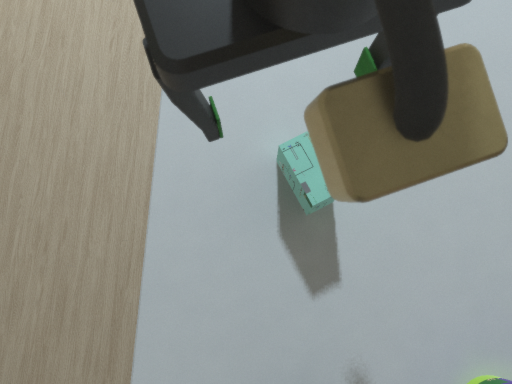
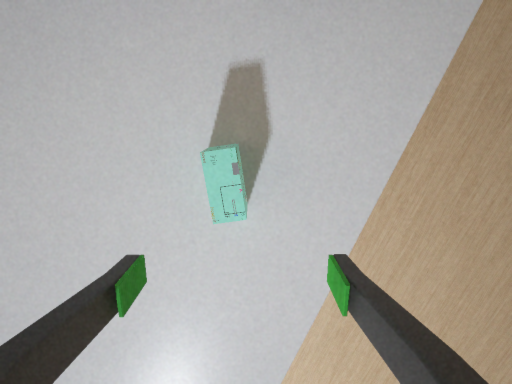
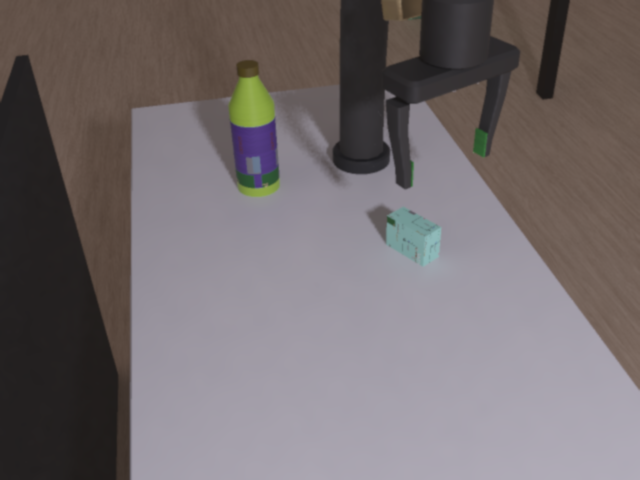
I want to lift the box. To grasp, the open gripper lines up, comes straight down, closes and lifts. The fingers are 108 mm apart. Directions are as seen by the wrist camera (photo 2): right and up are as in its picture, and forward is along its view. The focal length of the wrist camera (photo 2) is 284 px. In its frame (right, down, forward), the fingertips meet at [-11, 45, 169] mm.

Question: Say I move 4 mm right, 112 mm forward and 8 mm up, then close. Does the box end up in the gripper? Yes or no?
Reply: No
